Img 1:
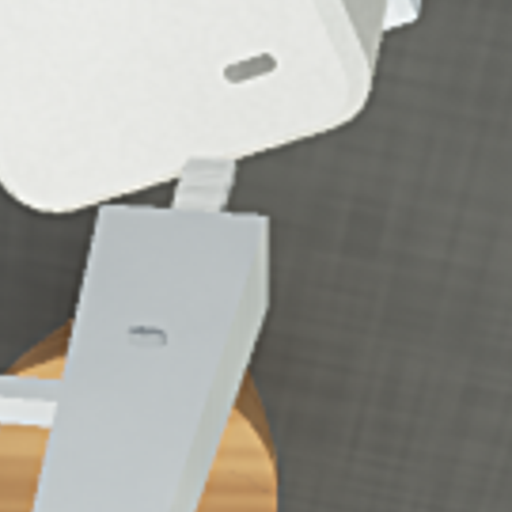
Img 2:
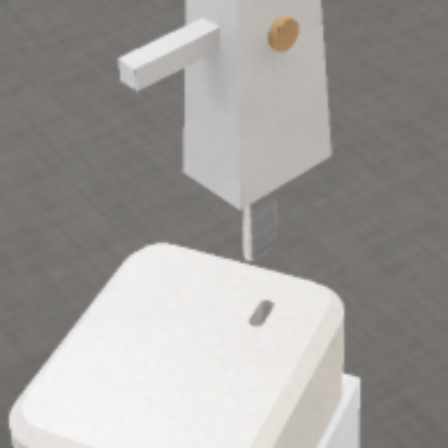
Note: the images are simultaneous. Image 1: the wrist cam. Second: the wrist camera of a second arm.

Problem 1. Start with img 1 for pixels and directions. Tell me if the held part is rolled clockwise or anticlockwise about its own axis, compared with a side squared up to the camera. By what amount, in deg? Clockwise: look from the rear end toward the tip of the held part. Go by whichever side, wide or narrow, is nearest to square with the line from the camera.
14 degrees anticlockwise

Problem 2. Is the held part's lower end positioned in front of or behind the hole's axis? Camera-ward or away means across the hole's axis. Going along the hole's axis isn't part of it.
Behind

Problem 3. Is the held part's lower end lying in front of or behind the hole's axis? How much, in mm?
1.8 mm behind

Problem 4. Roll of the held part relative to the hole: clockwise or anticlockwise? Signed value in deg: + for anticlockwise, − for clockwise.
-24

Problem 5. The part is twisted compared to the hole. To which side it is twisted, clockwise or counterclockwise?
Clockwise

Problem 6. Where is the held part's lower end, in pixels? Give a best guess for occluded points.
(211, 164)

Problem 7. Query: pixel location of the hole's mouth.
(250, 68)

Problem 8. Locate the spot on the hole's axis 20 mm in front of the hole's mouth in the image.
(205, 227)

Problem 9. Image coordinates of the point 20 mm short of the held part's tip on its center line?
(161, 337)

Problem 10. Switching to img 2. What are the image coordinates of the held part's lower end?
(260, 251)

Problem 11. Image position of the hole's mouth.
(261, 313)

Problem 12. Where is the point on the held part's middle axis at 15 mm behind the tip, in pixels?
(257, 129)

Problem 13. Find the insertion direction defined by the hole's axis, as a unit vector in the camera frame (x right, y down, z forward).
[0.05, 0.81, 0.58]

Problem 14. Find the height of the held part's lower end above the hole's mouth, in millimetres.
10.3

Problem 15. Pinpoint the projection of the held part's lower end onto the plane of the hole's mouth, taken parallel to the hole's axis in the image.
(262, 326)

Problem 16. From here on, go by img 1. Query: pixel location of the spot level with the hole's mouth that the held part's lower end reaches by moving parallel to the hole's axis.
(233, 85)
